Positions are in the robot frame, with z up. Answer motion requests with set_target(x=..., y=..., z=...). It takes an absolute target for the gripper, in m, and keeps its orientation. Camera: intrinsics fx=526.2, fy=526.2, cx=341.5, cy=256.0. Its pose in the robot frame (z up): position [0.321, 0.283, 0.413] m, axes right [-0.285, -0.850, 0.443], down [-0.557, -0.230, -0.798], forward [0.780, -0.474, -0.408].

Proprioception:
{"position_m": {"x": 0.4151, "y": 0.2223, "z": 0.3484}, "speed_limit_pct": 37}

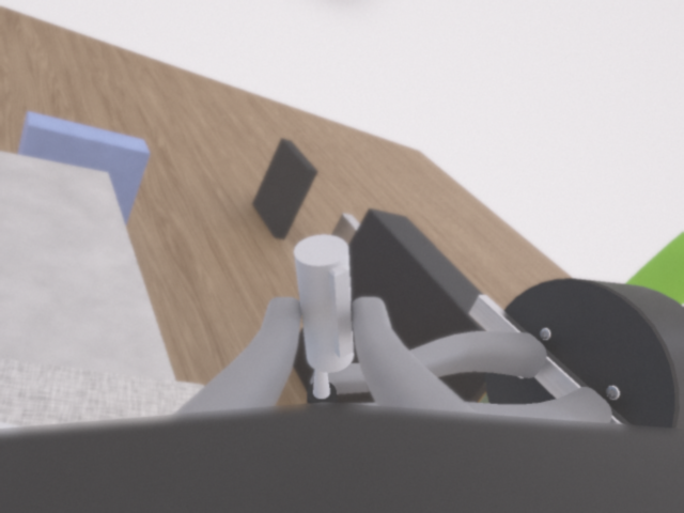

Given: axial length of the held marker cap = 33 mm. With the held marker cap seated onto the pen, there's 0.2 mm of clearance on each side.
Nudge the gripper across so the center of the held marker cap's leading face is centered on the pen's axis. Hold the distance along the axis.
set_target(x=0.4159, y=0.2244, z=0.3473)
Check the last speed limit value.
37%
